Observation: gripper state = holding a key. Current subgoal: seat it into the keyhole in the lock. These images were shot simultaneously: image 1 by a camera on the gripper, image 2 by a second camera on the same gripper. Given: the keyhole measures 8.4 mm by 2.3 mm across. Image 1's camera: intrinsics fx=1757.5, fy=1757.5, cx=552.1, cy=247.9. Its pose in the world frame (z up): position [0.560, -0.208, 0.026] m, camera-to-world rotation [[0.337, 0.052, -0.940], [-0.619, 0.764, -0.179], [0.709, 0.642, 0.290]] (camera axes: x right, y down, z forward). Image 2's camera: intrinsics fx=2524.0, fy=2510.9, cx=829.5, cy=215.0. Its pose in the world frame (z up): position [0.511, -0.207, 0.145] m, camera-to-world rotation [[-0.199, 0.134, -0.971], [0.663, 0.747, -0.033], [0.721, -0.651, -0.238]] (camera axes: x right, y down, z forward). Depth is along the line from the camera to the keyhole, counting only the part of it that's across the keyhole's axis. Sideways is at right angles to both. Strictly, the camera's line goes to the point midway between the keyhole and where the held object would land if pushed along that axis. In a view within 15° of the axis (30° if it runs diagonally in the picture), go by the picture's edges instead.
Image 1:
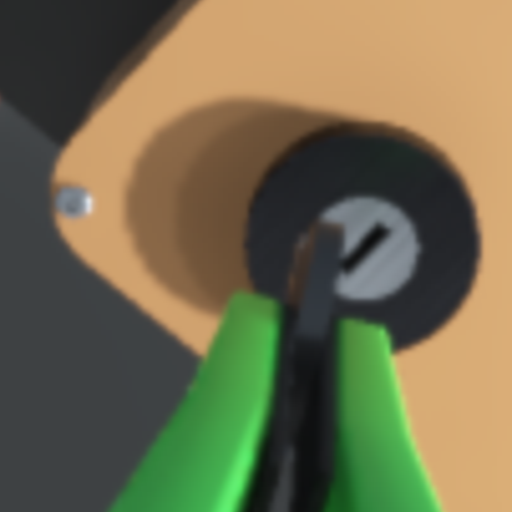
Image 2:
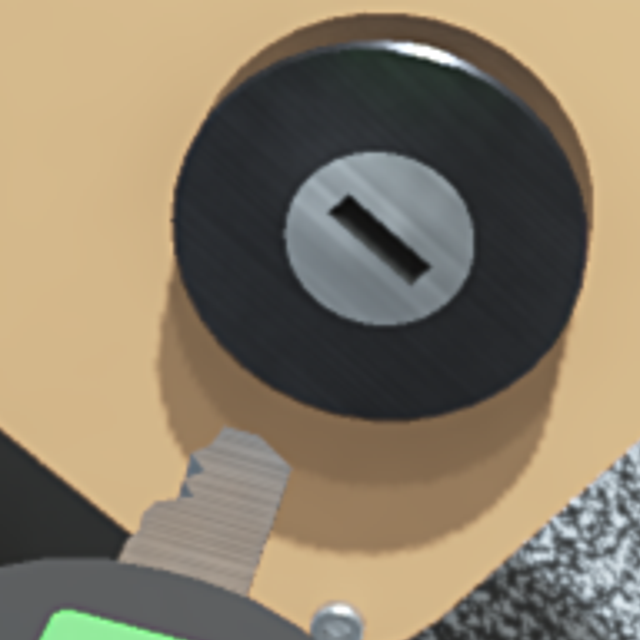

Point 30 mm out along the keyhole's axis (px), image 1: [366, 328]
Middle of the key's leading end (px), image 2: [238, 442]
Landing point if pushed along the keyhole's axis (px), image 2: [287, 321]
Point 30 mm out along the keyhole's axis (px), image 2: [317, 421]
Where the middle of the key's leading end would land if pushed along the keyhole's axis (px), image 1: [308, 197]
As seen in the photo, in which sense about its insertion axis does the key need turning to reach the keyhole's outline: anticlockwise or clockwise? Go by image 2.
clockwise
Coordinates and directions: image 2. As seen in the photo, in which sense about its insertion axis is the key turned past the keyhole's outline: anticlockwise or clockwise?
anticlockwise
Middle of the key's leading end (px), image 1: [305, 244]
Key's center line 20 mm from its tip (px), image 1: [301, 300]
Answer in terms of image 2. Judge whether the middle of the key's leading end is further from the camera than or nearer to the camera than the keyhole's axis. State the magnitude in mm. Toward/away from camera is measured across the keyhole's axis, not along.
9.0 mm further
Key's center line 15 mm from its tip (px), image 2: [194, 552]
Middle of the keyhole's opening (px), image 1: [363, 249]
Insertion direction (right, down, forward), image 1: [-0.11, -0.30, 0.95]
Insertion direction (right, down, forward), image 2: [-0.03, -0.38, 0.93]
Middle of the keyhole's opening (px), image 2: [380, 239]
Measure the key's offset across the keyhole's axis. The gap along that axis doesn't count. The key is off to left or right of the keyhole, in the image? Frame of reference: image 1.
Left
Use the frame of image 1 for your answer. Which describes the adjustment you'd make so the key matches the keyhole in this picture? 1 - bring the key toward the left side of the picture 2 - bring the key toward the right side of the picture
2
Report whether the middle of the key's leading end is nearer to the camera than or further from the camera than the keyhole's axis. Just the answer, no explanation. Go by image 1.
Nearer
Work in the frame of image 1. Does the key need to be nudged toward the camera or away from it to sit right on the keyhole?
Away from it
